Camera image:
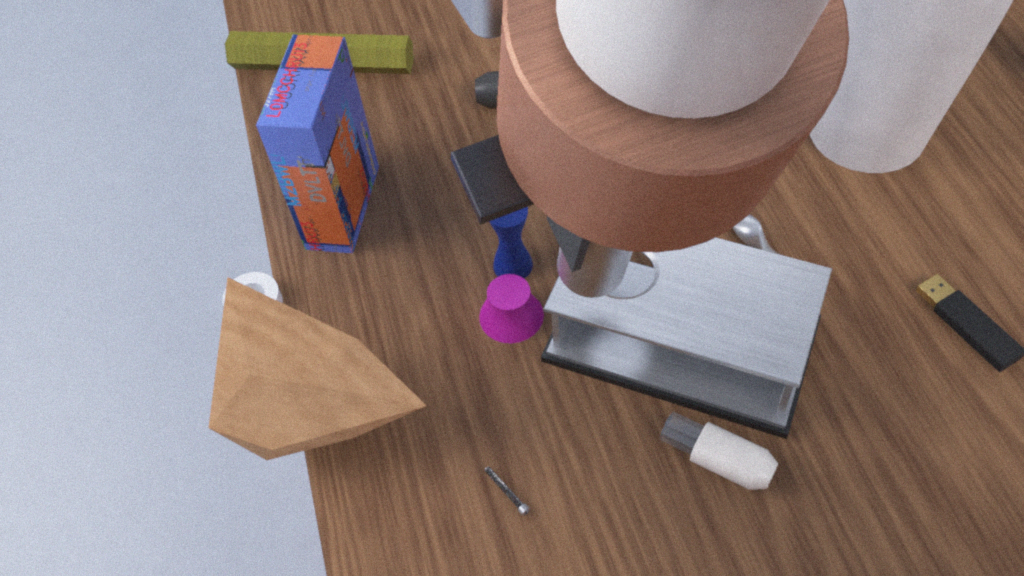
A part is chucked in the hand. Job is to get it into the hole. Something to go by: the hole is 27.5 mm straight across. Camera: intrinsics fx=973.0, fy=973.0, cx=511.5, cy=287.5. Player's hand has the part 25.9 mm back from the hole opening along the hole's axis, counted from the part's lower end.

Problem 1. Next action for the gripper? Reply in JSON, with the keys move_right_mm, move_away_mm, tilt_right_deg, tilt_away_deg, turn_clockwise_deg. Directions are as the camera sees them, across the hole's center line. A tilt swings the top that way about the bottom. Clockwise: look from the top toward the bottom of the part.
{"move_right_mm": 13.0, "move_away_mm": 17.6, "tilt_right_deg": -6, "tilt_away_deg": 14, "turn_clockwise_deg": 0}
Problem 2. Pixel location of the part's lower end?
(591, 265)
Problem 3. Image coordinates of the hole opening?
(622, 269)
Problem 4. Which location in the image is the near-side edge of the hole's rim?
(622, 295)
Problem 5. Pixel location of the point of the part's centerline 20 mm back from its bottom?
(596, 245)
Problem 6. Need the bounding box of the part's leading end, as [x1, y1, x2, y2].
[557, 234, 625, 297]
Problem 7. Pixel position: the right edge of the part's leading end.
(625, 267)
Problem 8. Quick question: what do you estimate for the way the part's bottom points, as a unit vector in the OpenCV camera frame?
[-0.03, 0.36, 0.93]
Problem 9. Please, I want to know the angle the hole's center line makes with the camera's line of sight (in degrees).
36.4°
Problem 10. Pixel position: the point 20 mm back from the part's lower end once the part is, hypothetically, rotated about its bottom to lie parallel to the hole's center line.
(591, 234)
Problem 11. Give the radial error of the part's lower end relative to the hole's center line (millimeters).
21.9 mm
